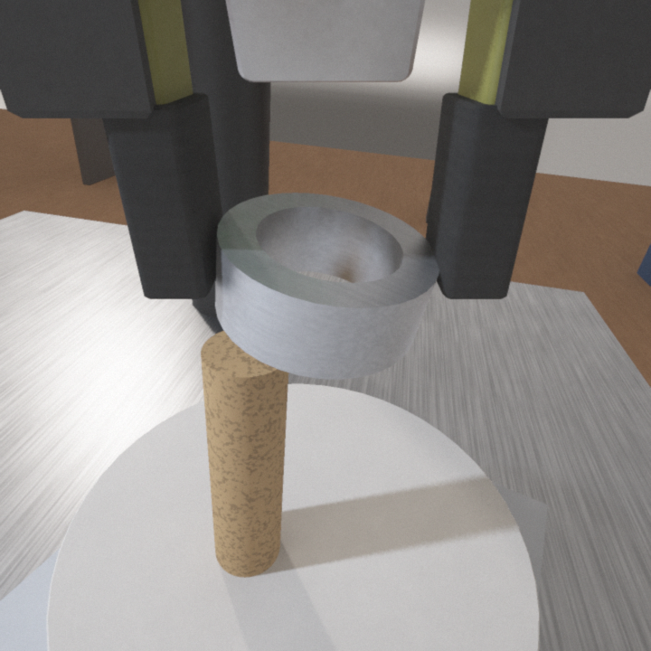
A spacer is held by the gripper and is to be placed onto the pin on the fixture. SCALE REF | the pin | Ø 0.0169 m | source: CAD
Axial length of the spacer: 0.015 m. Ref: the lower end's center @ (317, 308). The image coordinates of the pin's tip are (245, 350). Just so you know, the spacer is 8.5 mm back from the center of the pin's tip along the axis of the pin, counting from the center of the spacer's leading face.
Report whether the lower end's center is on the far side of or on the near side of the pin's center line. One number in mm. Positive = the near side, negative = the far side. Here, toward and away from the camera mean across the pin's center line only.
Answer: -3
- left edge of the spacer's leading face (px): (216, 297)
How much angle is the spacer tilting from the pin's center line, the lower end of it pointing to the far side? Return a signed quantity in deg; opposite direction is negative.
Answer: 8
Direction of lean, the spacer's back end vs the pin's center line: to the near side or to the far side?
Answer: near side
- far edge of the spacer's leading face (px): (315, 257)
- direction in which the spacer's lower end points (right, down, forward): [-0.17, 0.77, 0.62]
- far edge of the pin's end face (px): (249, 327)
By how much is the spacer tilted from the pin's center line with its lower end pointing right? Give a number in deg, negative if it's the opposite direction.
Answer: -4
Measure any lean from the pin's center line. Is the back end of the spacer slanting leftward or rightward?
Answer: It slants rightward.
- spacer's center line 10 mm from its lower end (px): (326, 263)
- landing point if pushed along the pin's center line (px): (314, 345)
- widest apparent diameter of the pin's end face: 89 px
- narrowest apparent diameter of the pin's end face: 50 px
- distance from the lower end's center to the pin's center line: 14 mm
